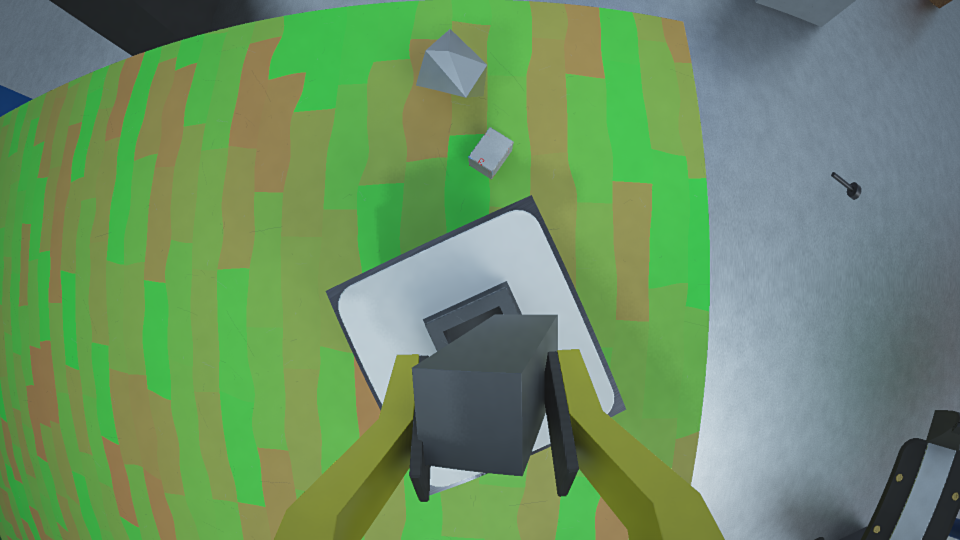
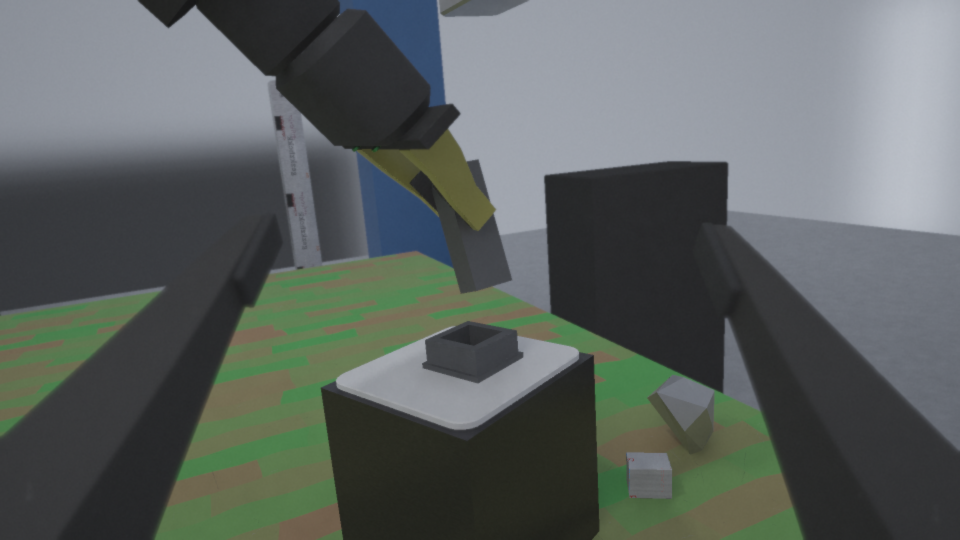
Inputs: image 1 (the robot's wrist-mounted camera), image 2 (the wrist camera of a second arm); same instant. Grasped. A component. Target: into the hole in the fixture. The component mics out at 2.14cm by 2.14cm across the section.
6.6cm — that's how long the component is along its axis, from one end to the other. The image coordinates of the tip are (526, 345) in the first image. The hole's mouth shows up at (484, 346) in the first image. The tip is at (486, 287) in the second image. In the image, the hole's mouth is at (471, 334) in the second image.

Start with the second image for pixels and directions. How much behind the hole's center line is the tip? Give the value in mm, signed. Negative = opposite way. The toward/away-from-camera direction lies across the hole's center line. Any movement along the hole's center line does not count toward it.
-11

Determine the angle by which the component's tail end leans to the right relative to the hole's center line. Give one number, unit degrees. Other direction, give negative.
-11.1

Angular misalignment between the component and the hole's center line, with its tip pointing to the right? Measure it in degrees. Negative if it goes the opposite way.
11.1

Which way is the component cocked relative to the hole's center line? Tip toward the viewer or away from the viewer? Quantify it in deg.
12.6 deg toward

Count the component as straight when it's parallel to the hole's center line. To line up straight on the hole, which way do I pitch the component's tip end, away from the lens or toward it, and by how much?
Away from the lens, 12.6°

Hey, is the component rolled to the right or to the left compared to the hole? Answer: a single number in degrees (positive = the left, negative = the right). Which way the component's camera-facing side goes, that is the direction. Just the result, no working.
23.2
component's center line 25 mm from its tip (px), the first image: (511, 366)
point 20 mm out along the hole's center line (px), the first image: (484, 355)
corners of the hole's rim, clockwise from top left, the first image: (442, 331), (499, 305), (525, 361), (468, 386)
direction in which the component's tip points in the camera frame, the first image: [0.28, -0.06, 0.96]
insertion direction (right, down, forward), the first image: [0.00, 0.03, 1.00]
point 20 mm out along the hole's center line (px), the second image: (468, 300)
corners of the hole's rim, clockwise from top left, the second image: (439, 338), (468, 324), (502, 331), (473, 345)
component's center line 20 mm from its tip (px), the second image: (476, 250)
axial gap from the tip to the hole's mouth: 30 mm
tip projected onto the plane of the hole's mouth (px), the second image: (490, 339)
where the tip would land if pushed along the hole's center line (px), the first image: (518, 335)

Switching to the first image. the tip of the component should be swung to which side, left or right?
left

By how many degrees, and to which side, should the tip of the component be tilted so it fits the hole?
15.9° to the left
